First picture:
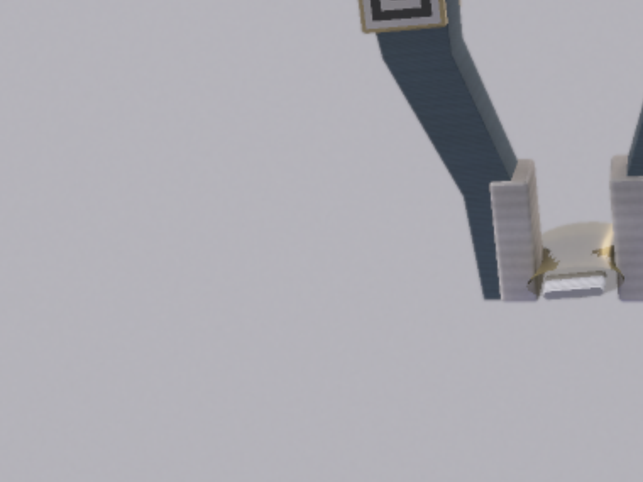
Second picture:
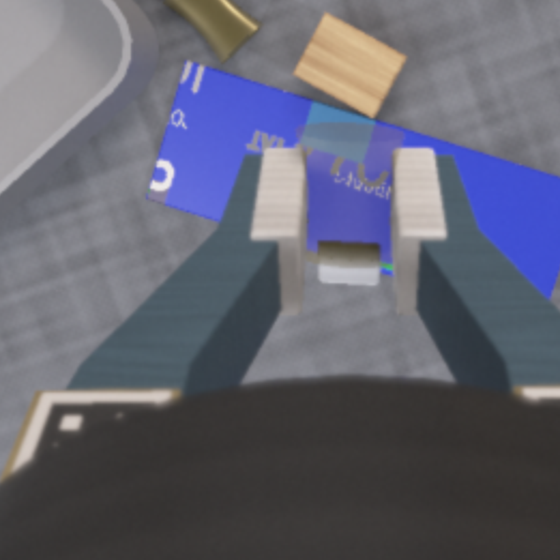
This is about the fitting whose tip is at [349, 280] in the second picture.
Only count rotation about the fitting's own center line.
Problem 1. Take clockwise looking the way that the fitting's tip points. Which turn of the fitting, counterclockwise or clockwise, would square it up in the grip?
Counterclockwise
